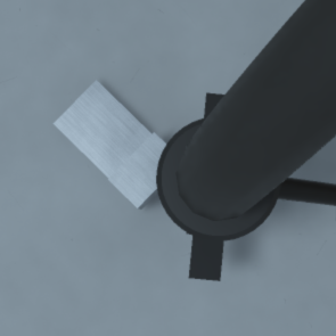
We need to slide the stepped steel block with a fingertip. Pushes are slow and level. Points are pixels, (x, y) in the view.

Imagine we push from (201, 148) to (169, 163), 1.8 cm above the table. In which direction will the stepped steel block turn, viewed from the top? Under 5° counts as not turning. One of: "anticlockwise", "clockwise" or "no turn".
clockwise

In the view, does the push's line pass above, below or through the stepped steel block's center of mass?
Below it

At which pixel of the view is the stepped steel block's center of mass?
(133, 159)
